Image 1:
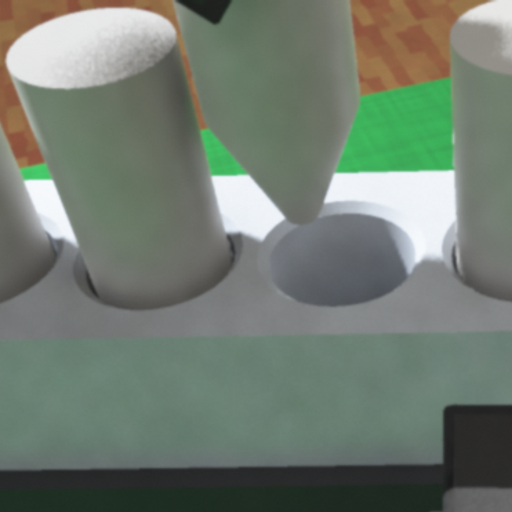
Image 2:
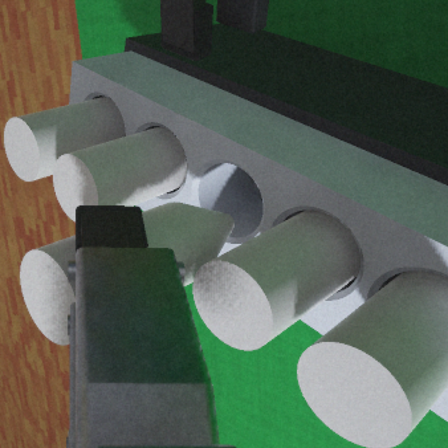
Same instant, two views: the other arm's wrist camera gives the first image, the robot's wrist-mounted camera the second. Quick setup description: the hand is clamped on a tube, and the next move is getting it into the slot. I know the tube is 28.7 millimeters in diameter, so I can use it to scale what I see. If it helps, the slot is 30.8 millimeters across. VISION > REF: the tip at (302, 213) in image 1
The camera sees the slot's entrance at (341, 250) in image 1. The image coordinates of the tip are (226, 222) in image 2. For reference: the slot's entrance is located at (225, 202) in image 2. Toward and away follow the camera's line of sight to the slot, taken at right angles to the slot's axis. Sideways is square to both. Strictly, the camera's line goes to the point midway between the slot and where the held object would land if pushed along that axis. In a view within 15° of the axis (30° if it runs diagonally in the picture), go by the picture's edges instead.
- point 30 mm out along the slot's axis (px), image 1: (323, 122)
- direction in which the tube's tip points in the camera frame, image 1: [0.03, 0.65, 0.76]
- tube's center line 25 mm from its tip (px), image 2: (182, 240)
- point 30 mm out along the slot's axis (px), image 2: (173, 225)
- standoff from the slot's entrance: 7.8 mm
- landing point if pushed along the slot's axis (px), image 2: (239, 216)
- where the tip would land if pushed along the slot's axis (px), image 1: (307, 243)
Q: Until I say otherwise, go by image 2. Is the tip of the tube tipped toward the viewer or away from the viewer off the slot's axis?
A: away
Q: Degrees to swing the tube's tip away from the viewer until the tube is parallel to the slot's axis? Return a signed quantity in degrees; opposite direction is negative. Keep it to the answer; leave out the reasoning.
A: -2.3
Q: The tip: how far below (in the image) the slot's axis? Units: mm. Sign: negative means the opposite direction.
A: +7.1
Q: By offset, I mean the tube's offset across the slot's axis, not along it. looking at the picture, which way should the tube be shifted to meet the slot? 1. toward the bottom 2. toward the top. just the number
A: 2
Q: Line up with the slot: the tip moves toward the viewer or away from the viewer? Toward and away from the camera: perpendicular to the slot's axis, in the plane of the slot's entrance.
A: away
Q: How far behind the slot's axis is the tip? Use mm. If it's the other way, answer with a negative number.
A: -2.8
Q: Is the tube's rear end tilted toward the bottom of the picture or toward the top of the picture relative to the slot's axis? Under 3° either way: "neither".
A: neither
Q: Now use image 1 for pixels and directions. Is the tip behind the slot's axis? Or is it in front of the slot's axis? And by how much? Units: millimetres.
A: 3.8 mm behind
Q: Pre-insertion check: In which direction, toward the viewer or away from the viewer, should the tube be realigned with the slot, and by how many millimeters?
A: Toward the viewer, 3.8 mm
